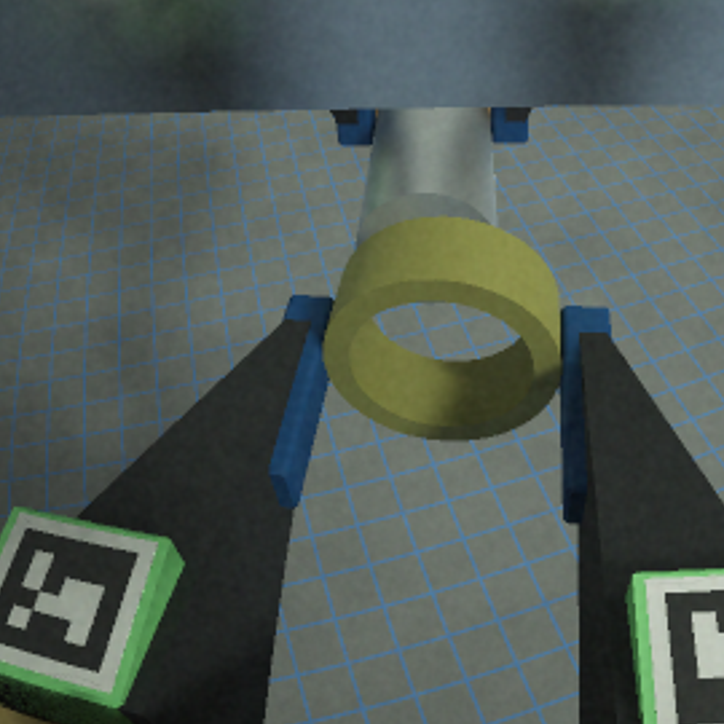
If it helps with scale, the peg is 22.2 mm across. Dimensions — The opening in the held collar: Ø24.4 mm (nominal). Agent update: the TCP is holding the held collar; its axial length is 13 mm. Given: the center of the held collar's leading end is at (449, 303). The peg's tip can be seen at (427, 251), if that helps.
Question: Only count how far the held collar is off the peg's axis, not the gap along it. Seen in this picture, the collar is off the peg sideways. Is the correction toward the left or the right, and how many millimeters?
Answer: Toward the left, 3.5 mm
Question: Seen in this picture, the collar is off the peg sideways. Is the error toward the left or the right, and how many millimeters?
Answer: Toward the right, 3.5 mm
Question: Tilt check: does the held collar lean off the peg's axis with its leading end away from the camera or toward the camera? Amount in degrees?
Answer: 0°
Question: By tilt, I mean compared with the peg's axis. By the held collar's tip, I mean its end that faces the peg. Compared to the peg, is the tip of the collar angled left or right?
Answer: Right.
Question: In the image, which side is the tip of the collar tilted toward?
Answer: Right
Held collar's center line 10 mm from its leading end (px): (442, 353)
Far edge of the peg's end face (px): (426, 303)
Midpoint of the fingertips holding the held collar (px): (447, 321)
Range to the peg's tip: 12.4 cm
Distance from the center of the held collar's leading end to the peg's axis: 3.5 mm
